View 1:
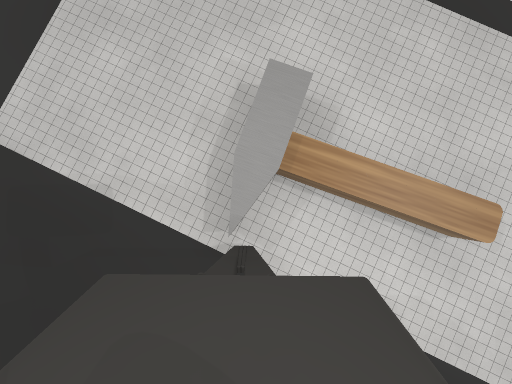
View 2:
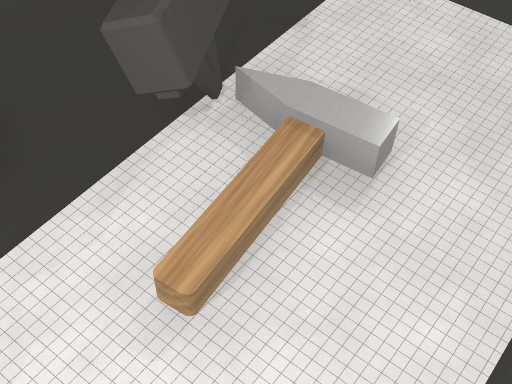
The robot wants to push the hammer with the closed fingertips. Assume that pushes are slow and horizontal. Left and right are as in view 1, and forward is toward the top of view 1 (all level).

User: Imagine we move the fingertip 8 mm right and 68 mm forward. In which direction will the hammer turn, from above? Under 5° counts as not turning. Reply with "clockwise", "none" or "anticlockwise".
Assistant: clockwise

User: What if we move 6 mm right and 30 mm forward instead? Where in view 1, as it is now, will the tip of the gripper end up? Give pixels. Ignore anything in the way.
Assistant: (251, 208)
